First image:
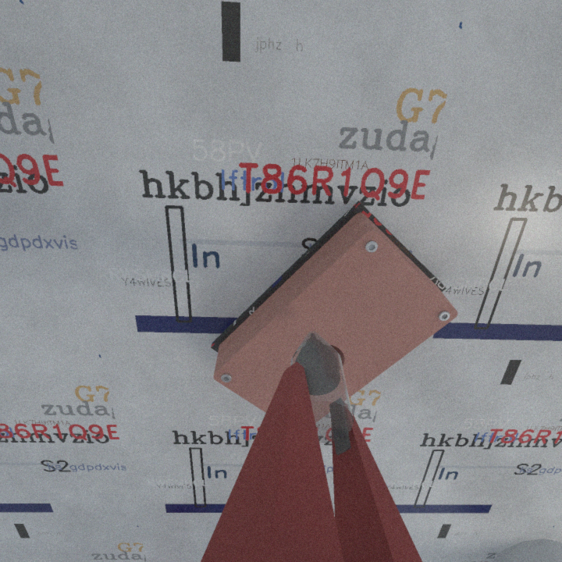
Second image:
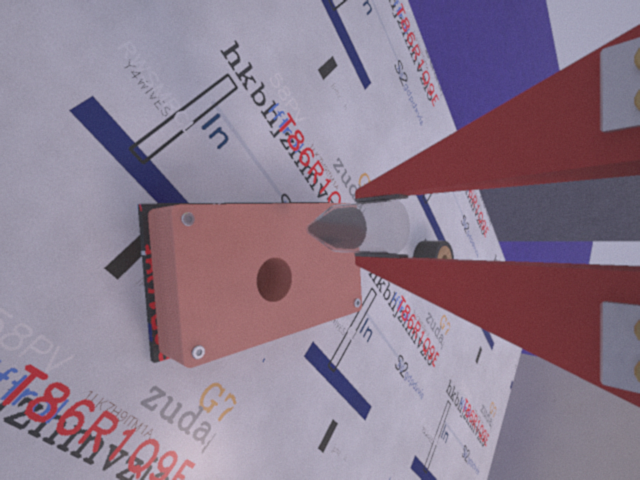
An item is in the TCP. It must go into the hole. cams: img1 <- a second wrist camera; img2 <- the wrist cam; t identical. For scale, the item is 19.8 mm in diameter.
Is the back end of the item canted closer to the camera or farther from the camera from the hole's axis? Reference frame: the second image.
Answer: Closer
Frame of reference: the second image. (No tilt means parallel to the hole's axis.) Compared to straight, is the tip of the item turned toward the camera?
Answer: No
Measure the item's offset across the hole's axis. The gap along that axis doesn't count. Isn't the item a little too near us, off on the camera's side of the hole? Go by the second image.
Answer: No
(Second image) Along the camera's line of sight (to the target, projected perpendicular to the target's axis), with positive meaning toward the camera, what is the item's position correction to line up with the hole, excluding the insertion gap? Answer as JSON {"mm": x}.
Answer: {"mm": 9.4}
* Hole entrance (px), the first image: (323,361)
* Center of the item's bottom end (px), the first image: (312,335)
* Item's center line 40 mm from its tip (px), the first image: (321,408)
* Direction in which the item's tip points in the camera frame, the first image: [0.00, -0.49, 0.87]
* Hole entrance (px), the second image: (275,279)
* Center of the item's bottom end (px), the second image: (310,229)
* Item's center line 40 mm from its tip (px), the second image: (380,227)
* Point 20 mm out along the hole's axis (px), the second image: (304,283)
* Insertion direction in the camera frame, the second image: [-0.70, 0.00, 0.71]
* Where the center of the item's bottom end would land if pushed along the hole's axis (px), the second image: (293,230)
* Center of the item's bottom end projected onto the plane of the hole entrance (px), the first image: (310,319)
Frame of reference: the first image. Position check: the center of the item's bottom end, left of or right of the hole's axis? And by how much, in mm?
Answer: Left, 2.9 mm
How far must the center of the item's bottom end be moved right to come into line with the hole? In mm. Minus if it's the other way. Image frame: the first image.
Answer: 2.9
